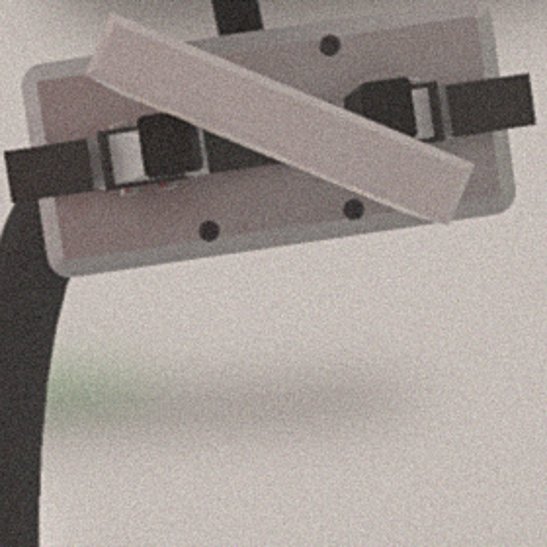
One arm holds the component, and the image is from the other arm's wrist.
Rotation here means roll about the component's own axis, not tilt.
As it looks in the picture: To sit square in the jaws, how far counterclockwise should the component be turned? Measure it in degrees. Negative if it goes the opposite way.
31
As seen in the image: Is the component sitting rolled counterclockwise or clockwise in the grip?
clockwise
